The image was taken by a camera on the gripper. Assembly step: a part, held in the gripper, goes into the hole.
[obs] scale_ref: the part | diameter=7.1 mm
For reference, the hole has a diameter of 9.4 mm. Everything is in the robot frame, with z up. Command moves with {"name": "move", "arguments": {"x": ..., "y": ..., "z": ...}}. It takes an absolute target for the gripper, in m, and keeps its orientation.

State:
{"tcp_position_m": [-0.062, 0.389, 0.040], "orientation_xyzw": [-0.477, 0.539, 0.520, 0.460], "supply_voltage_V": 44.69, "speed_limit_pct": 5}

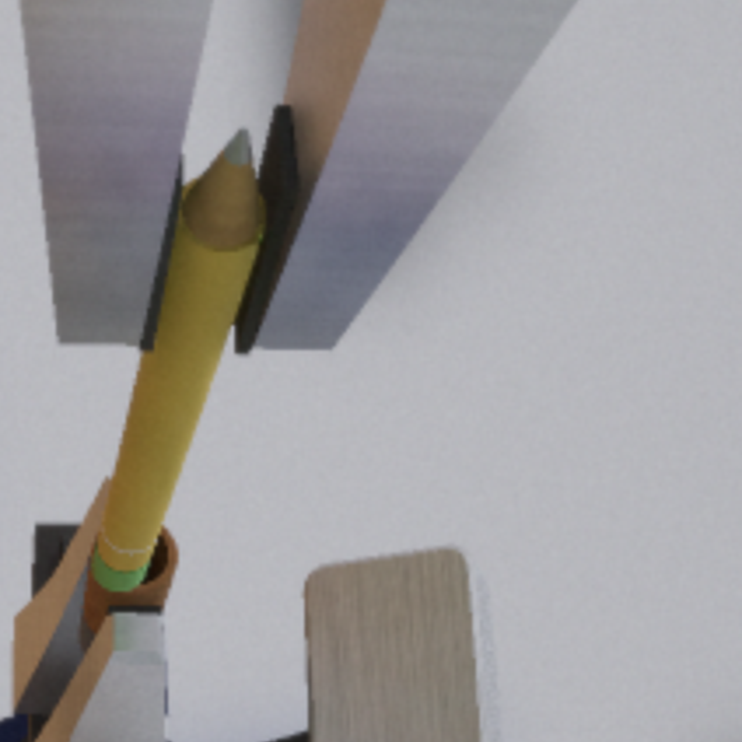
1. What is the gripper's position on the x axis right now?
-0.062 m
